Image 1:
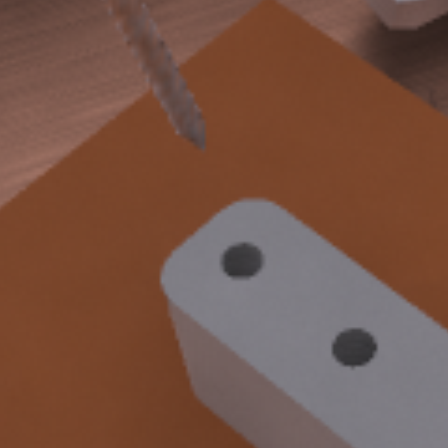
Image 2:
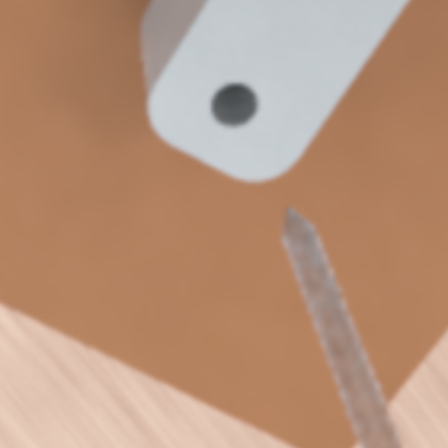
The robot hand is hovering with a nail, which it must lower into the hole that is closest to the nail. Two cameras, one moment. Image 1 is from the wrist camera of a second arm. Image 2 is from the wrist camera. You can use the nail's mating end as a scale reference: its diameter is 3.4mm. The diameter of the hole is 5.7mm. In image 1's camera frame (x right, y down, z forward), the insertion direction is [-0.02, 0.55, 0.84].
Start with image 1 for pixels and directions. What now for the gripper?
Tilt the nail's rear end 9 deg right and 2 deg farther from the camera, pivoting on its tip. Move the nail 1.8 mm right and 2.8 mm farther from the camera. Then guide it straight in.
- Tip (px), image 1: (202,148)
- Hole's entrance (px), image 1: (242,261)
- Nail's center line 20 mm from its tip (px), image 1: (147,46)
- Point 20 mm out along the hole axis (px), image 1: (223,171)
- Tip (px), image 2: (288,208)
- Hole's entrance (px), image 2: (234,105)
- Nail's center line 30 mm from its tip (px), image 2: (356,381)
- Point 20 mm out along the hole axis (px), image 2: (249,172)
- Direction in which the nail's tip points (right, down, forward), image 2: [-0.02, -0.62, 0.79]
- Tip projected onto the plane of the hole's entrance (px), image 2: (262,107)
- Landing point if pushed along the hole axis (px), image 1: (232,281)

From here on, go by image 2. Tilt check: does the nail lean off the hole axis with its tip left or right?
Left

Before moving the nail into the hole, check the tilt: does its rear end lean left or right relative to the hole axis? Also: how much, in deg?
Right, 4 deg
